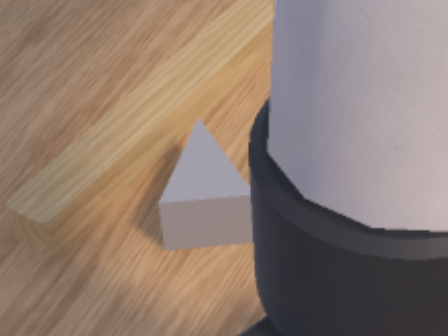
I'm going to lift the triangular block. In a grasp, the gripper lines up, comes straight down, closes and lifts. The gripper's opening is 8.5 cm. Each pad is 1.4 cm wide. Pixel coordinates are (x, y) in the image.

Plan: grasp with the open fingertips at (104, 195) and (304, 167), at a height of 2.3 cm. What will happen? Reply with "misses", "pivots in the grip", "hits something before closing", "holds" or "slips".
holds
